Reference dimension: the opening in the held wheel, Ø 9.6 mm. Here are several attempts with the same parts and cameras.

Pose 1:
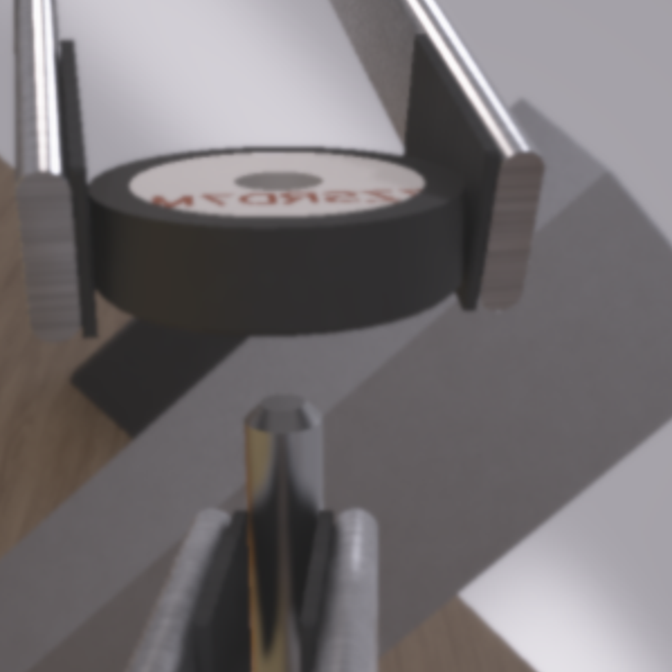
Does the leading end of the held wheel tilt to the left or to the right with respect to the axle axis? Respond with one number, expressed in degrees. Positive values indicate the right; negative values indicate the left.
0

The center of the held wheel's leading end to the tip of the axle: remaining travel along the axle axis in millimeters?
15 mm

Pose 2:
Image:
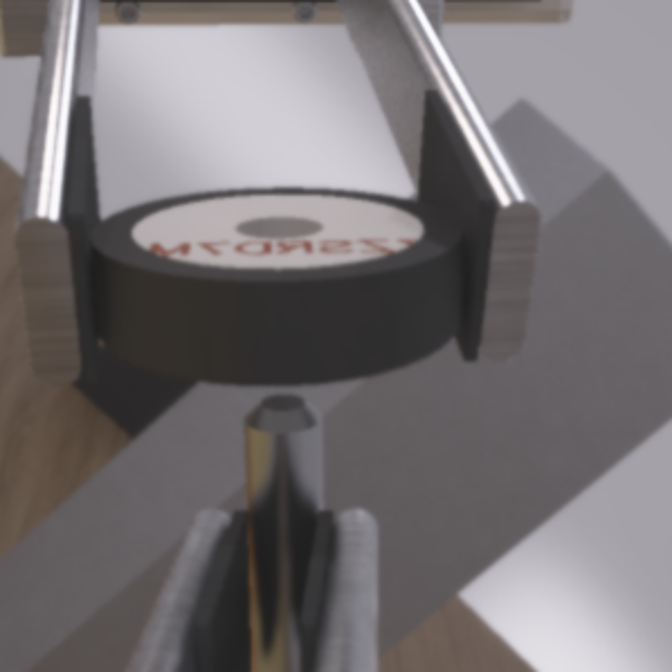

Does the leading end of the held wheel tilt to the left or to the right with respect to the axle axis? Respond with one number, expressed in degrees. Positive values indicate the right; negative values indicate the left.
0

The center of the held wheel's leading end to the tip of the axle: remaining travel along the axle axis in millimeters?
10 mm

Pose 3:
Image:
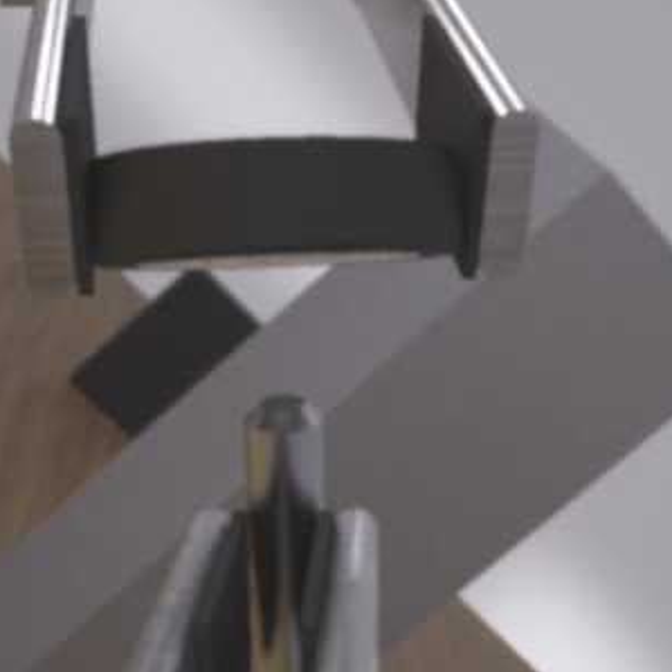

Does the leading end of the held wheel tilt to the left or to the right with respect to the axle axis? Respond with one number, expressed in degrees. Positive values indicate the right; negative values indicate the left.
1

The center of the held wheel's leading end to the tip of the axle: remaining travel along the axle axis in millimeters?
17 mm

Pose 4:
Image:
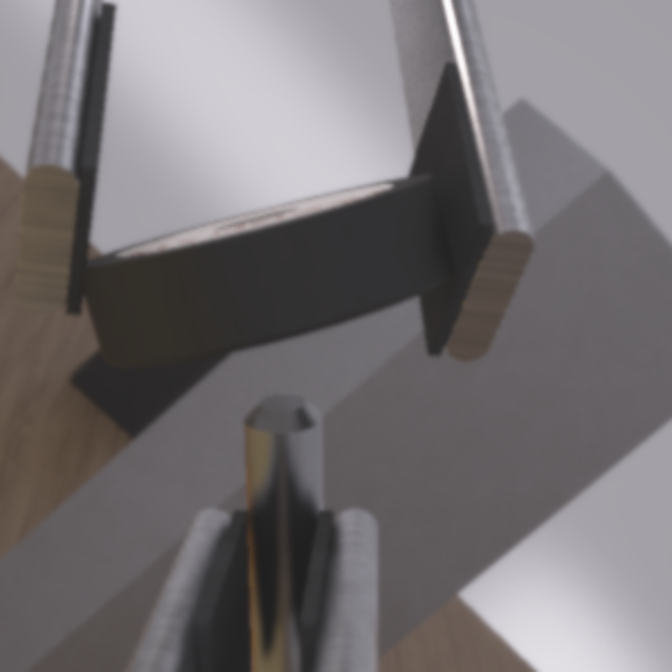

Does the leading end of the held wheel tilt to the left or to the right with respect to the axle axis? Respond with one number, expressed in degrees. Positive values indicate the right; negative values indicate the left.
14

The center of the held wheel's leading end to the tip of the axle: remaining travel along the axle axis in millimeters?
10 mm

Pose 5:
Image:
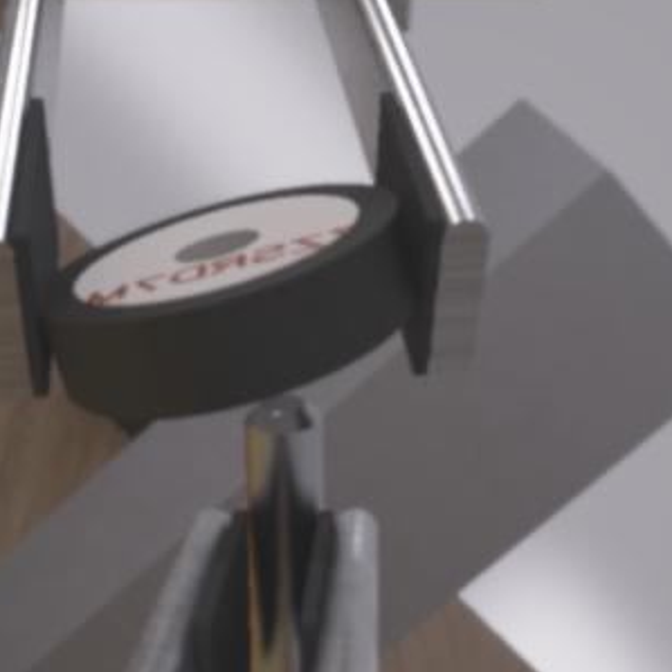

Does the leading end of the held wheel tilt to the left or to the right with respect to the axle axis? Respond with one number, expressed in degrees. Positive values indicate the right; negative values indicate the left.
14

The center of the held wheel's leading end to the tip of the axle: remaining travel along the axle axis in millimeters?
8 mm

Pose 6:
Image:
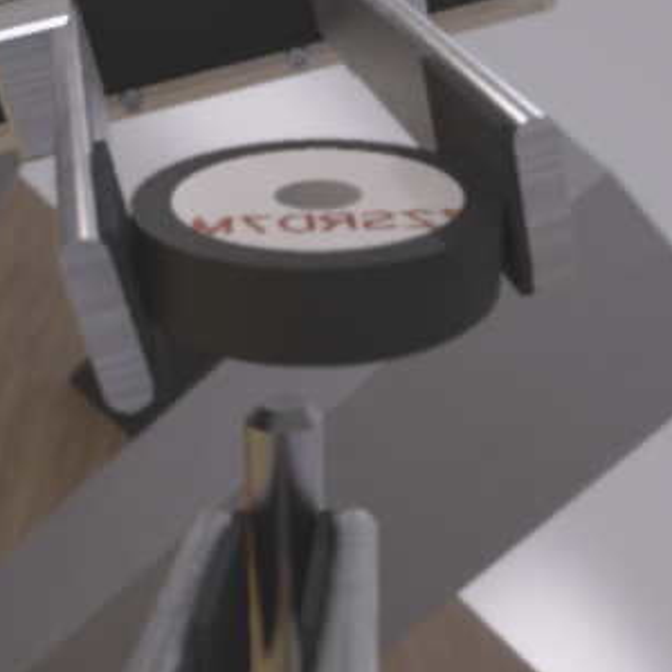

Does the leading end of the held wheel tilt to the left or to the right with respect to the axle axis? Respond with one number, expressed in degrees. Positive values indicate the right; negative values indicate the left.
1

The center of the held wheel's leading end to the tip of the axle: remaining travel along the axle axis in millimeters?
13 mm

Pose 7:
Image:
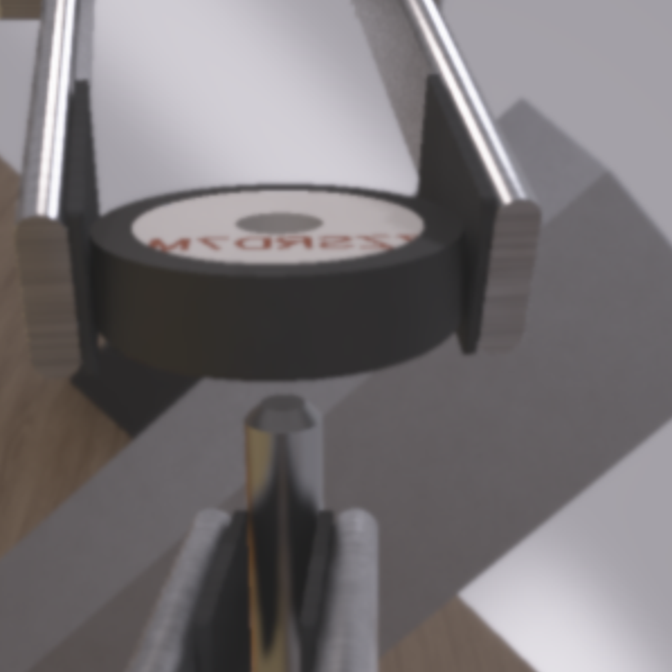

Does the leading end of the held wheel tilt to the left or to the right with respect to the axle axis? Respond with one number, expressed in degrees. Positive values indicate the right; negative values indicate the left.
0

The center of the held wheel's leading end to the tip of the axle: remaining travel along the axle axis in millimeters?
10 mm

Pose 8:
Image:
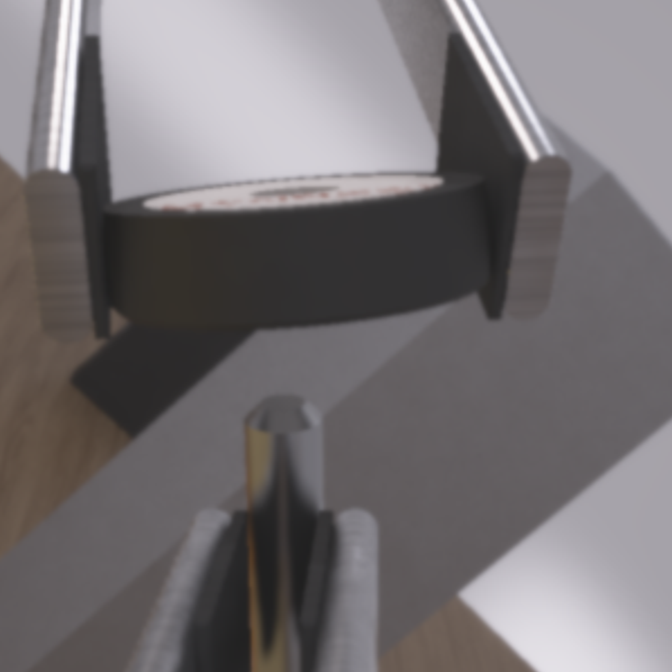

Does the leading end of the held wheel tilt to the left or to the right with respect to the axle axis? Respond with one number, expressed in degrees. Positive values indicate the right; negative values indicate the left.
4

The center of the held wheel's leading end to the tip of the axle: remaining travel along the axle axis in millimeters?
14 mm
